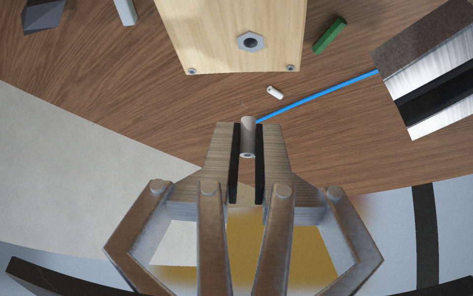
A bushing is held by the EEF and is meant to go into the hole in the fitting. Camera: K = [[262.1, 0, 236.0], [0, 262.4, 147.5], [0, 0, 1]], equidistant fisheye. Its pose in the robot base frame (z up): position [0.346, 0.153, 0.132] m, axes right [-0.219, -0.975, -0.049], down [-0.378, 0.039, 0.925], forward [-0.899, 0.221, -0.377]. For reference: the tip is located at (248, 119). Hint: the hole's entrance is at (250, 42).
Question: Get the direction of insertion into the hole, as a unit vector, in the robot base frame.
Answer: [0.00, 0.00, -1.00]
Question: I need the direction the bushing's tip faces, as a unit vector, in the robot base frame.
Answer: [0.00, 0.00, -1.00]
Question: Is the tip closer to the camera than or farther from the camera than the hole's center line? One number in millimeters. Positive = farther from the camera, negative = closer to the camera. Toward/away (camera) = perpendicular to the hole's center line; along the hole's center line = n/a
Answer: 0.2
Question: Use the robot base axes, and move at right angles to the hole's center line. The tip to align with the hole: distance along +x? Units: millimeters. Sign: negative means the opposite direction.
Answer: 0.2
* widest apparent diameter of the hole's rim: 14 px
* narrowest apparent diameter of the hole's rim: 10 px
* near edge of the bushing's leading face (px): (248, 115)
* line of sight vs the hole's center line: 44.8 deg
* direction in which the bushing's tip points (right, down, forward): [0.05, -0.92, 0.38]
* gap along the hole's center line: 42.6 mm
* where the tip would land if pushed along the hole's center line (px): (250, 43)
